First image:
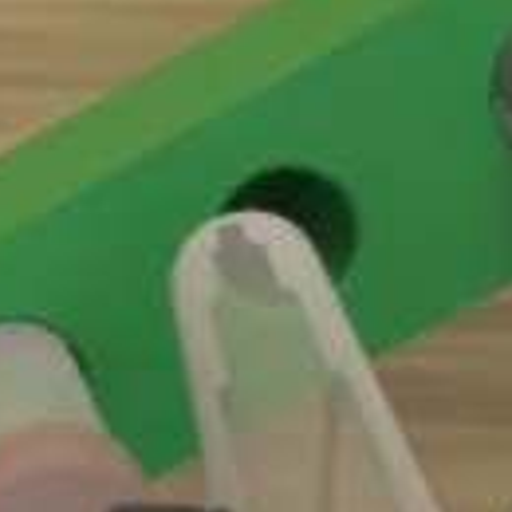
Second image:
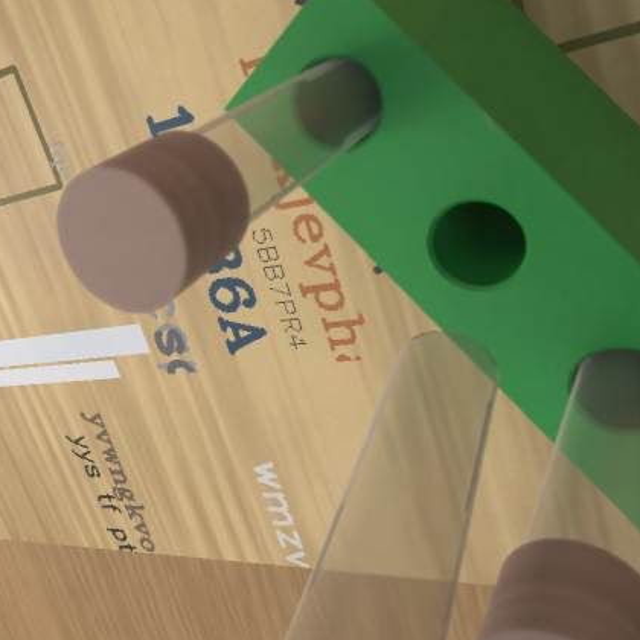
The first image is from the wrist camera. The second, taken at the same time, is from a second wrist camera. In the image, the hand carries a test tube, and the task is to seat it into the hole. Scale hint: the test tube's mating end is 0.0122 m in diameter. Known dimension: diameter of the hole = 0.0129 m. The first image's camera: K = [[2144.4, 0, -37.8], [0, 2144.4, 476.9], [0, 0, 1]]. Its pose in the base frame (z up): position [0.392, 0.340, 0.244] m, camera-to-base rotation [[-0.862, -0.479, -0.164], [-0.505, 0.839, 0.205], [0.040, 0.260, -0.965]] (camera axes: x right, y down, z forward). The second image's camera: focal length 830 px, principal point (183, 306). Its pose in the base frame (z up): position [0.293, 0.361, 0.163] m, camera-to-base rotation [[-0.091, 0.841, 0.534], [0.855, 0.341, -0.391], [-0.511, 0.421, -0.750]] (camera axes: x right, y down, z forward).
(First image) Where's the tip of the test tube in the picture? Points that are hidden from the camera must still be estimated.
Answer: (245, 282)
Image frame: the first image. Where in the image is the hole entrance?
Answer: (287, 241)
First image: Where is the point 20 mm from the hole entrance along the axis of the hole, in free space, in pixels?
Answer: (332, 279)
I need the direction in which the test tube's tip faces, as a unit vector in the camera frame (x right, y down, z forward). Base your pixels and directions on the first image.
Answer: [0.04, -0.35, 0.94]
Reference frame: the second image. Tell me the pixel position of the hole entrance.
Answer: (476, 246)
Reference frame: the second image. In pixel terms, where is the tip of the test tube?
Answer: (446, 369)
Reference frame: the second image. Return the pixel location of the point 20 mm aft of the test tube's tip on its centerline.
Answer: (416, 471)
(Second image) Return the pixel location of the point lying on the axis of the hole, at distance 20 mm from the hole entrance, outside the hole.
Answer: (436, 305)
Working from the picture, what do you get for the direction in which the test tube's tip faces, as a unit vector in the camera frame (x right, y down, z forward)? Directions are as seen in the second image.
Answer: [0.41, -0.47, 0.78]
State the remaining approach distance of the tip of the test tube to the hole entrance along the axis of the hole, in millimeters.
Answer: 22 mm
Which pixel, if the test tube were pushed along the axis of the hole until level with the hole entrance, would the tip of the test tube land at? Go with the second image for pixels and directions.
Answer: (489, 295)
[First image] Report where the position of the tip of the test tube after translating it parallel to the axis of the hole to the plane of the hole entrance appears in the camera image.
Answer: (204, 240)
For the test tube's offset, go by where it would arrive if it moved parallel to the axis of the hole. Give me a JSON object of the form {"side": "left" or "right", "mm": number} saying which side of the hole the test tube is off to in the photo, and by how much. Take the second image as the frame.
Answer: {"side": "right", "mm": 5}
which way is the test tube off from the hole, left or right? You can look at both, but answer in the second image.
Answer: right
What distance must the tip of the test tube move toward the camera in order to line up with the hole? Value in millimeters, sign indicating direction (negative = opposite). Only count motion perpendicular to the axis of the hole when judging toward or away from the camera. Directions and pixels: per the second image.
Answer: 6
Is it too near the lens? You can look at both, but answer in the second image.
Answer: No
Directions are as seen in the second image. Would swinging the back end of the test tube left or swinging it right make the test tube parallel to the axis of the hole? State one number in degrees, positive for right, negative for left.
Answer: -7
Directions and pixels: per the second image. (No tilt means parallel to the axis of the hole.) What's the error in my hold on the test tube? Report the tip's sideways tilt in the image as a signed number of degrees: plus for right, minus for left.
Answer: -7°
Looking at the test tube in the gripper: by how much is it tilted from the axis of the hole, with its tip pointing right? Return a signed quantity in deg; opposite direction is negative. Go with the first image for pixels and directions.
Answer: 4
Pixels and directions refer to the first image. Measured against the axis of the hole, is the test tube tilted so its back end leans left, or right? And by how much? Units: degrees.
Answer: 4° left
